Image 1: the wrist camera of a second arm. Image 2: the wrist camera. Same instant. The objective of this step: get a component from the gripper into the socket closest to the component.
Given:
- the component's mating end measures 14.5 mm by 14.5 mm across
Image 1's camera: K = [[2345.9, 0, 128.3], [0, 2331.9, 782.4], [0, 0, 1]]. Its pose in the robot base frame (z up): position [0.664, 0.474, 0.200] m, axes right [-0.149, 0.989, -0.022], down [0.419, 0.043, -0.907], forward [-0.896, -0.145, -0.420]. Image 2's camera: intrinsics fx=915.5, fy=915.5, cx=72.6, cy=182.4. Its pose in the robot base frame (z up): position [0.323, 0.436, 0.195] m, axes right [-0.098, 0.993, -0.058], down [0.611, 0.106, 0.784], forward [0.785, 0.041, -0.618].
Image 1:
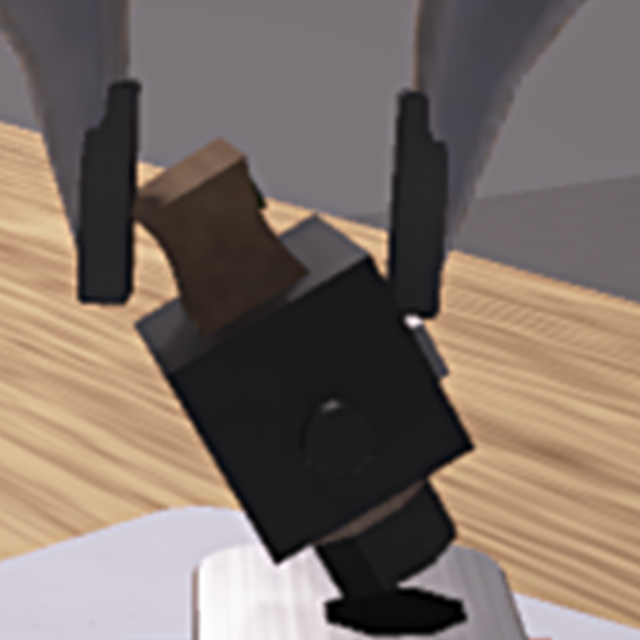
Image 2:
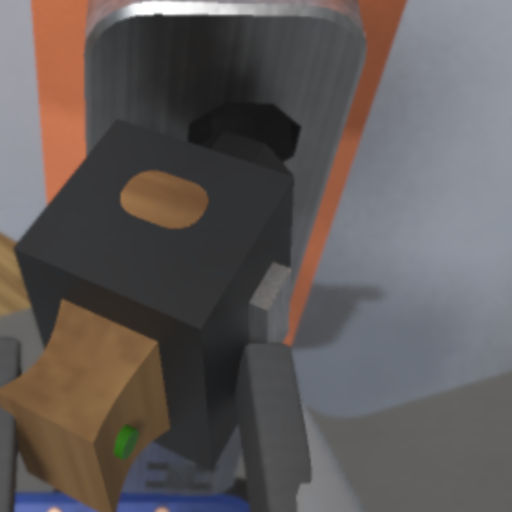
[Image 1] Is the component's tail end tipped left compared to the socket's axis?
Yes
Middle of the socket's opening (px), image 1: (394, 611)
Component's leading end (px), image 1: (397, 562)
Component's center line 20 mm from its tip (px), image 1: (310, 408)
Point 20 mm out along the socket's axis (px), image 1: (399, 437)
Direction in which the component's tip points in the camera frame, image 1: [0.50, 0.79, 0.35]
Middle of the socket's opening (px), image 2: (242, 140)
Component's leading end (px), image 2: (245, 172)
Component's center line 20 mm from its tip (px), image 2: (176, 277)
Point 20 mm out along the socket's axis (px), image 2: (251, 257)
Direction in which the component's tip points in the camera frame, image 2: [0.54, -0.67, 0.51]
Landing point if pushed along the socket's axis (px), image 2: (243, 140)
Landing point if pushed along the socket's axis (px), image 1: (396, 611)
